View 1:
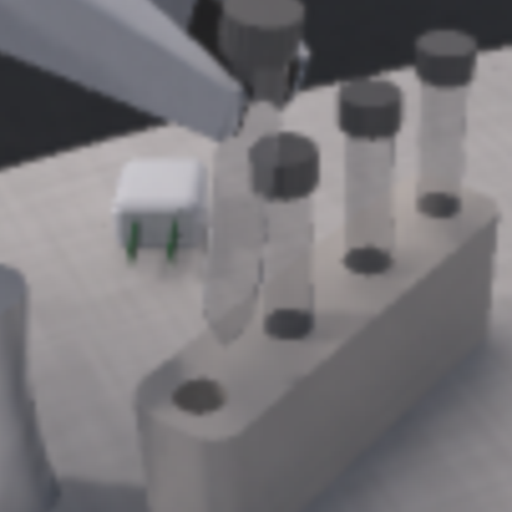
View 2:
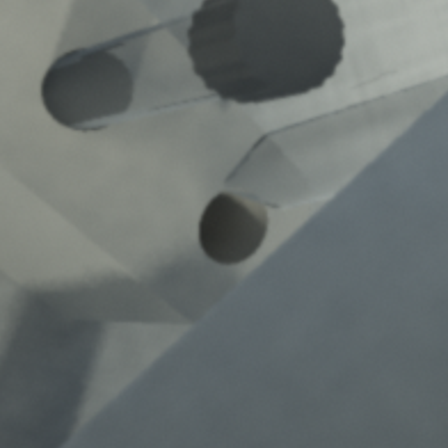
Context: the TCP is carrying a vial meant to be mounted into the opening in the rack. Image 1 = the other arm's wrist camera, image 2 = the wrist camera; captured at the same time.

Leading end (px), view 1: [225, 341]
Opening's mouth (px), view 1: [200, 396]
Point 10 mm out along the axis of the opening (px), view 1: [197, 364]
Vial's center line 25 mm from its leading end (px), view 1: [233, 264]
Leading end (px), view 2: [232, 183]
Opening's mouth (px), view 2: [234, 225]
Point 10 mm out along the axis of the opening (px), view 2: [268, 222]
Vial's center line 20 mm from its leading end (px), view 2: [320, 157]
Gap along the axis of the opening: 10 mm
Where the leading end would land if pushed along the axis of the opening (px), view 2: [197, 187]
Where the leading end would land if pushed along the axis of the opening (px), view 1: [227, 375]
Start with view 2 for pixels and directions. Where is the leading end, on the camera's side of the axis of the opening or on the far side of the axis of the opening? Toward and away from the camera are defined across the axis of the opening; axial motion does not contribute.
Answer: Camera's side
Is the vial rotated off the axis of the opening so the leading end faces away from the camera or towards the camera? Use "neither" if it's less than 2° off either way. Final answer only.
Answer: Towards
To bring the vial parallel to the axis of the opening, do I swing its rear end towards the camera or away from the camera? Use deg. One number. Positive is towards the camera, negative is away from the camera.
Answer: 6.9
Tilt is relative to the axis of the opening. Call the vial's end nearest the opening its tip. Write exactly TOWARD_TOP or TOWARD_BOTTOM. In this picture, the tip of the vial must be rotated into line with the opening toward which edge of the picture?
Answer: TOWARD_TOP
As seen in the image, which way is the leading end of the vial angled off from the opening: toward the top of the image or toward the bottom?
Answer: bottom
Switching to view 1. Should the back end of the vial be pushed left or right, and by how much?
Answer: Left, 7.0°
